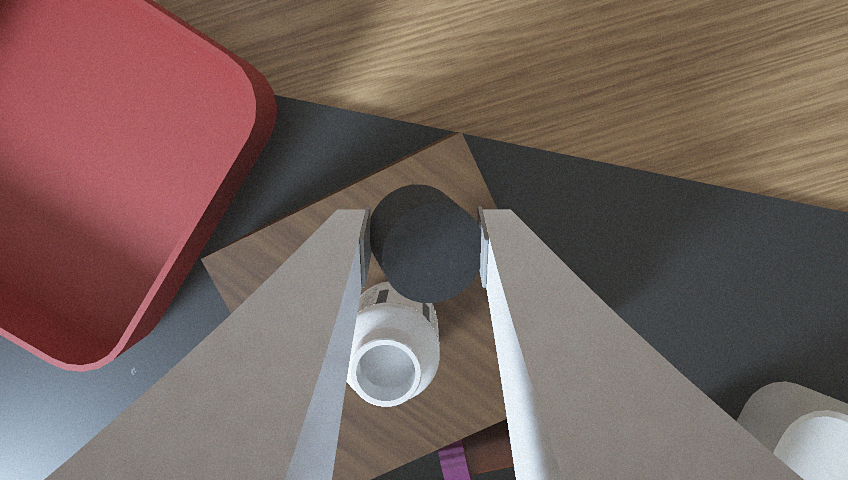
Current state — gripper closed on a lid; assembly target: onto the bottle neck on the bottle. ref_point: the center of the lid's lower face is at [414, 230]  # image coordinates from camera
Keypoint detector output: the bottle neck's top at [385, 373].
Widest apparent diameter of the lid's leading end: 95 px
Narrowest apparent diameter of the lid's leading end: 87 px
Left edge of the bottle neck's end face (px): [349, 368]
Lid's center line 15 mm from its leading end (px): [432, 251]
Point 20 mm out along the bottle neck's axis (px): [380, 407]
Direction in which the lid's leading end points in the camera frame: [-0.26, -0.31, 0.91]
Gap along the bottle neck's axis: 0.0092 m
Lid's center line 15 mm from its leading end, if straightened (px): [413, 241]
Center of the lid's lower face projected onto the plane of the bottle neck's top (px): [415, 224]

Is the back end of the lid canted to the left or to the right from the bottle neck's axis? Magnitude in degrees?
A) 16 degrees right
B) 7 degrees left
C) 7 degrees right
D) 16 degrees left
A

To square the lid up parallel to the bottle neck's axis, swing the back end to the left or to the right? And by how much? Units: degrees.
Left, 16 degrees

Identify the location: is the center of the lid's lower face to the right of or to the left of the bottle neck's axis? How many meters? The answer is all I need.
Right, 0.0020 m

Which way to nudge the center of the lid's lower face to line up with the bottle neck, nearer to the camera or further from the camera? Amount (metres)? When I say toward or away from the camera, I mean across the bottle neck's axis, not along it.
Further, 0.0391 m

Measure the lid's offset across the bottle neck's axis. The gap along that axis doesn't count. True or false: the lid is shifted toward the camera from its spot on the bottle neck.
True

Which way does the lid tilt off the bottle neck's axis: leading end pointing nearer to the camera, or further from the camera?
Nearer
